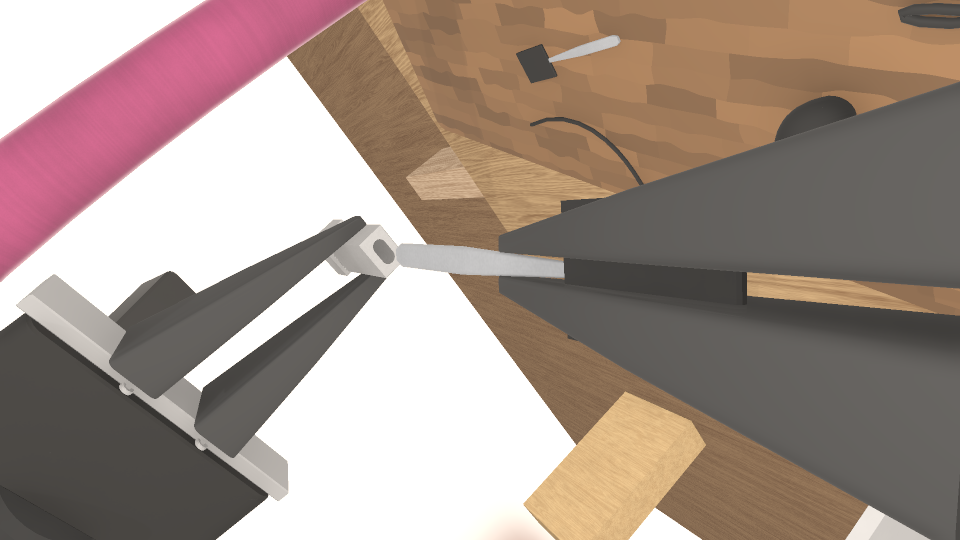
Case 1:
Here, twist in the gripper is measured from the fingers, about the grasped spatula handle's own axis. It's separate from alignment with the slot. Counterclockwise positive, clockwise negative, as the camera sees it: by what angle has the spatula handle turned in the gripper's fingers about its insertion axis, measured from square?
4°
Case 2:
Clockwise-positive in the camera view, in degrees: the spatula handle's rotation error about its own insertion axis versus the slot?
37°
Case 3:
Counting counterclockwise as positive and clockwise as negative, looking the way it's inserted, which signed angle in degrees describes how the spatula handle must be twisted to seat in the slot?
37°
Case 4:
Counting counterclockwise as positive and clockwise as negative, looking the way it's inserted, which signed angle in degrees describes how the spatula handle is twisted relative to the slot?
-37°
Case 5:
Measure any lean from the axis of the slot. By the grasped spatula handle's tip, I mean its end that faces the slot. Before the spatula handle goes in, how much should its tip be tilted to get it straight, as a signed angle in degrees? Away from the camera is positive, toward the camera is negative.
-3°
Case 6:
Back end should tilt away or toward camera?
away
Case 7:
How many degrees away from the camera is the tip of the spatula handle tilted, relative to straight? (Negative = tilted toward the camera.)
3°
